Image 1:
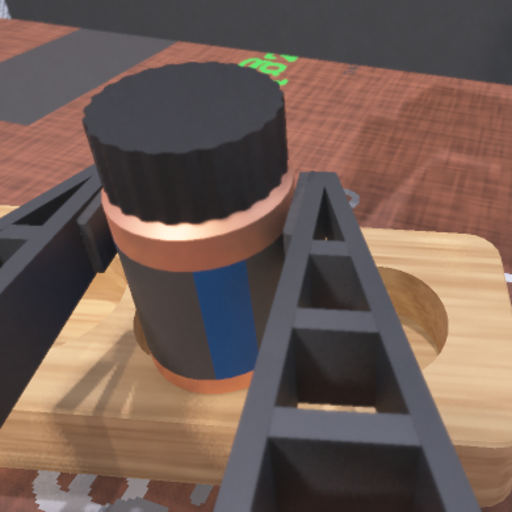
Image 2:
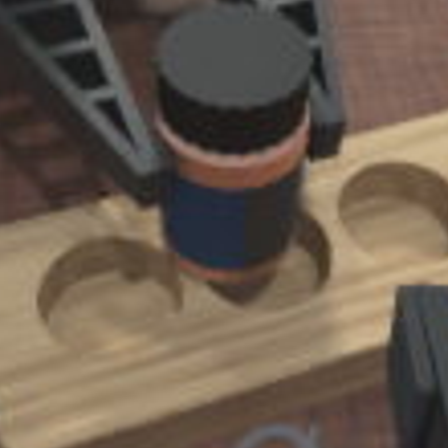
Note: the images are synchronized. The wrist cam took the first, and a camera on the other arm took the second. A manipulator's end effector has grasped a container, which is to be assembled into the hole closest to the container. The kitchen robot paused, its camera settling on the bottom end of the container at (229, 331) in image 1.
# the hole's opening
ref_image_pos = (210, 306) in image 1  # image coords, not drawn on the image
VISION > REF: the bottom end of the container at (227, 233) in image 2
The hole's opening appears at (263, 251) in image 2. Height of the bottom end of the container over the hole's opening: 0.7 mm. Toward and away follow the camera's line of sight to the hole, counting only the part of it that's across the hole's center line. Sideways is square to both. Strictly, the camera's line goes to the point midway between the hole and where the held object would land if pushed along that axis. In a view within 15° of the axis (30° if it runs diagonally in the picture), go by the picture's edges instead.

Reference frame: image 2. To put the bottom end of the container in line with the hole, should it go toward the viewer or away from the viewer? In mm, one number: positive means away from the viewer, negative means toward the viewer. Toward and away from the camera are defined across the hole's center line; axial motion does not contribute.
-3.4
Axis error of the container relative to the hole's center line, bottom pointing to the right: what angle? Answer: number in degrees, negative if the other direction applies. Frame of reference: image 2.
1
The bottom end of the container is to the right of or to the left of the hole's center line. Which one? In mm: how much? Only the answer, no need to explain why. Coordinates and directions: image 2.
Left, 8.7 mm
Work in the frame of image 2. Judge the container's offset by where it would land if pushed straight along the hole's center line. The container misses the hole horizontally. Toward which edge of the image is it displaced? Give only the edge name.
left
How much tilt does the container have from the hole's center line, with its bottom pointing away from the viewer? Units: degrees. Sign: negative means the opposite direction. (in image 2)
-2
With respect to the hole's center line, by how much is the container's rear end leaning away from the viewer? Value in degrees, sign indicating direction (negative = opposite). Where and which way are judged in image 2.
2
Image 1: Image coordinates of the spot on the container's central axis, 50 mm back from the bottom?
(190, 119)
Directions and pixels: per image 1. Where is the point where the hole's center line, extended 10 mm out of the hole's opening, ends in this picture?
(204, 272)
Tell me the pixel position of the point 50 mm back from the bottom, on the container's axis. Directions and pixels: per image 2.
(234, 66)
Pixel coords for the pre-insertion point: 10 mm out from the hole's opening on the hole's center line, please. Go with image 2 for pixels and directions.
(267, 225)
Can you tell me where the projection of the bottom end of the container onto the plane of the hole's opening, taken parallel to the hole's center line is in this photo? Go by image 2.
(227, 235)
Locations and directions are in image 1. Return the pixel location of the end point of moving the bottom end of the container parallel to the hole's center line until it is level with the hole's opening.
(229, 333)
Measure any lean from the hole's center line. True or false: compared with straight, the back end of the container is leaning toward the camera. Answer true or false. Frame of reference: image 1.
true
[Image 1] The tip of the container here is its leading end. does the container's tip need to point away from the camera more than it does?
no
